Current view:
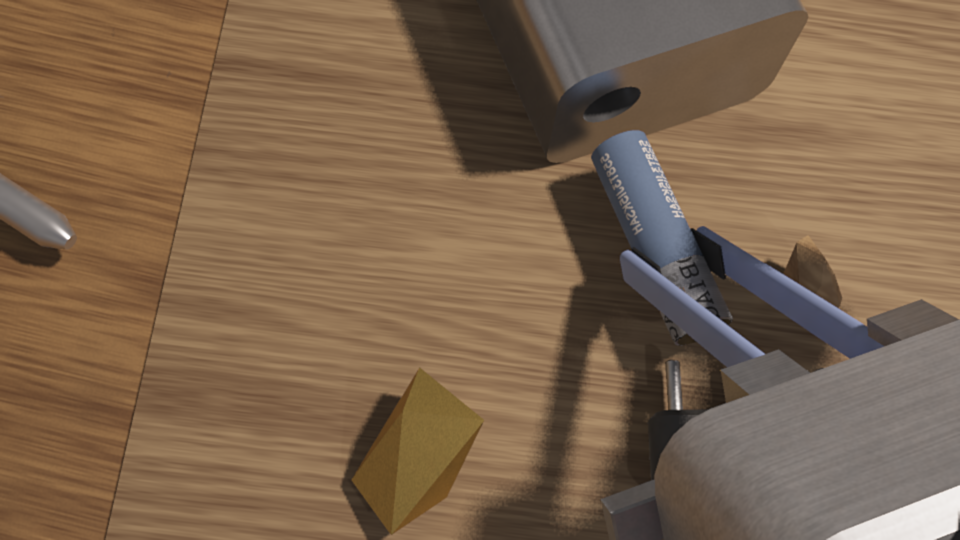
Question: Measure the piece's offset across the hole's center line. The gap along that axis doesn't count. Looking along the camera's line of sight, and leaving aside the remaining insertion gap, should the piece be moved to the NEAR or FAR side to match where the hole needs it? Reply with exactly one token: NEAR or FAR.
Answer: NEAR
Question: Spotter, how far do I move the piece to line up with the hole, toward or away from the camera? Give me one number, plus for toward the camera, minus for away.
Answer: +10.8 mm
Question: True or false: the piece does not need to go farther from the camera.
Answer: True
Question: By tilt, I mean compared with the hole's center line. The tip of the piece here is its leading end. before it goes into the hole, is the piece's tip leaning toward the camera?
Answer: no
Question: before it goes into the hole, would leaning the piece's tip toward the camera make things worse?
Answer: no
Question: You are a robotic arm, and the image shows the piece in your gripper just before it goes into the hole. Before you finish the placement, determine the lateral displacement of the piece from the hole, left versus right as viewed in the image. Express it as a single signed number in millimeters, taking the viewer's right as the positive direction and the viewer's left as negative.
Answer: -3.8 mm
